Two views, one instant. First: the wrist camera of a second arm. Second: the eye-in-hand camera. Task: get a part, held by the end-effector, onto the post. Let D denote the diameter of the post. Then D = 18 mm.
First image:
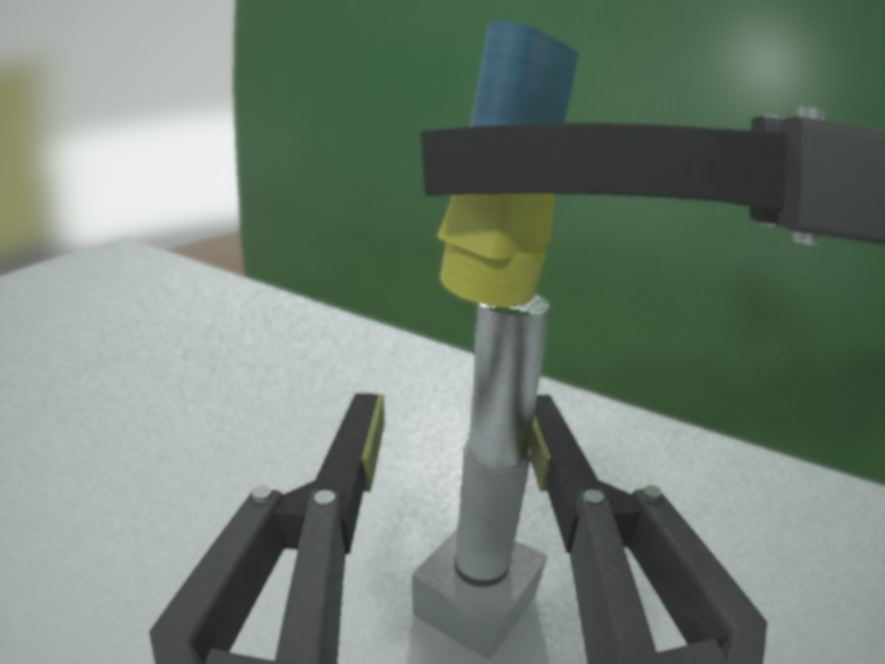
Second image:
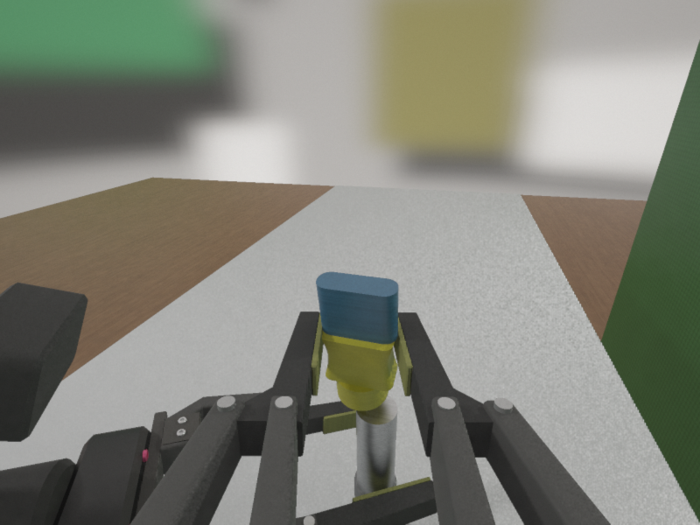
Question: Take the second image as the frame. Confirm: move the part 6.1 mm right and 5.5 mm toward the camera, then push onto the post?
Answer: Not yet. Tilt the part's rear end 8.8 degrees away from the camera, pivoting on its bottom. Then make that move, and guide it straight on.
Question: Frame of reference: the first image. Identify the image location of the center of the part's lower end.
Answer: (487, 285)
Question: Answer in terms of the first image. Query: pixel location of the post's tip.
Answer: (513, 302)
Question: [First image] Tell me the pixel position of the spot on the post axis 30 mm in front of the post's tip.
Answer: (523, 182)
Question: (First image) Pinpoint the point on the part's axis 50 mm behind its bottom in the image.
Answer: (531, 72)
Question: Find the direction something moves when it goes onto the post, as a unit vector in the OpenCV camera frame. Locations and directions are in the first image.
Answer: [-0.03, 0.91, 0.42]
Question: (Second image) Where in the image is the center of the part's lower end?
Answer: (362, 388)
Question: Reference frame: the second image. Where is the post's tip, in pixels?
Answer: (376, 407)
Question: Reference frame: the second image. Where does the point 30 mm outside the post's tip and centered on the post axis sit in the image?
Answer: (377, 351)
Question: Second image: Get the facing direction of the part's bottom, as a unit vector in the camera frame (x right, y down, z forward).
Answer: [0.06, 0.84, 0.55]
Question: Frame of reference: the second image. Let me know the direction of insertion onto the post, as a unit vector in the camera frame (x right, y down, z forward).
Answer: [0.02, 0.91, 0.42]
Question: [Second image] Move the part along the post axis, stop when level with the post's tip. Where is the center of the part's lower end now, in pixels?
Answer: (362, 397)
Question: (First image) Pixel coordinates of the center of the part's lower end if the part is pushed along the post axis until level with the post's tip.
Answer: (486, 306)
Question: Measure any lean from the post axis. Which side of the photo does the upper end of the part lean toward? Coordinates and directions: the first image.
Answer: The right.
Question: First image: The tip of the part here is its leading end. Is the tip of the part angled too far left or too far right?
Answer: Too far left
